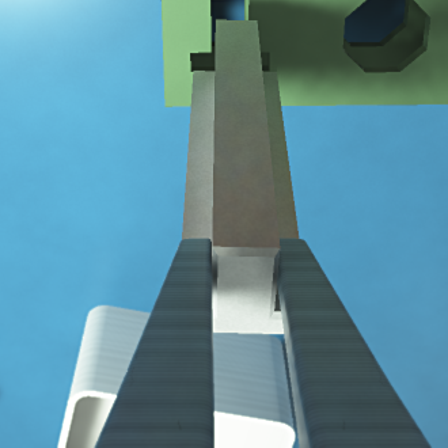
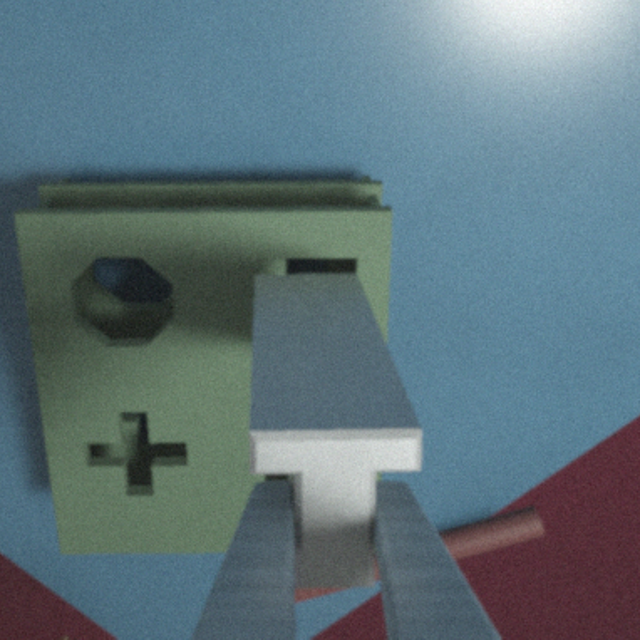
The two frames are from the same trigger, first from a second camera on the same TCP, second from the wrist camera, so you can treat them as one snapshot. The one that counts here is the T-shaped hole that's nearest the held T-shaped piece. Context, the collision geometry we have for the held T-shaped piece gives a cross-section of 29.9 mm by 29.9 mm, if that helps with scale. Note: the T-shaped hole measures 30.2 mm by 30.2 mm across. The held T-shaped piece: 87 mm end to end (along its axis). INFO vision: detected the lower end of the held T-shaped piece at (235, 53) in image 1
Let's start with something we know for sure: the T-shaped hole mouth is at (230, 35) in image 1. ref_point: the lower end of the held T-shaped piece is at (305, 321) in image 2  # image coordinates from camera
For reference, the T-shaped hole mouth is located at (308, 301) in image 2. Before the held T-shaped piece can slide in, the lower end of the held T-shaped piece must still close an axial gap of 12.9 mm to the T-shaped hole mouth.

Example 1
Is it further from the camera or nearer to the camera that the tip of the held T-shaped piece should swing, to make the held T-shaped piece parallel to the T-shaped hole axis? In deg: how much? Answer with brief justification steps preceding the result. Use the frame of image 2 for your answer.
Tip at (305, 321)
50 mm back along its center line: (319, 407)
If it were straight, that would be at (312, 442)
The difference has a component of 32.2 px nearer to the camera
At about 3.65 px/mm, that's 32.2 / 3.65 = 8.8 mm
Its back end leans asin(8.8 / 50) = 10° that way, so its tip points further from the camera
So: Nearer, 10°
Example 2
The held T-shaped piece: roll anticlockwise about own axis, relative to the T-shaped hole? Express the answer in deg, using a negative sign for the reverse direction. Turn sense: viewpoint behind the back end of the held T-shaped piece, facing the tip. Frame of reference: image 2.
-1
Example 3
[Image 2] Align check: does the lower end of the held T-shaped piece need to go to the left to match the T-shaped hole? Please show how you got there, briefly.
Tip at (305, 321), T-shaped hole at (308, 301)
Gap along the axis ≈ 12.9 mm
Pushed straight in, it lands at (304, 298)
Its miss has a component of 4.0 px to the left
Scale that way ≈ 3.17 px/mm
Offset = 4.0 / 3.17 = 1.3 mm
So: No
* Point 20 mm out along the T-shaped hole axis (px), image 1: (232, 60)
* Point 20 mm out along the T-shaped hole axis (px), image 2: (311, 337)
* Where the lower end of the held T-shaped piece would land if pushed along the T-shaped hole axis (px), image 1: (233, 37)
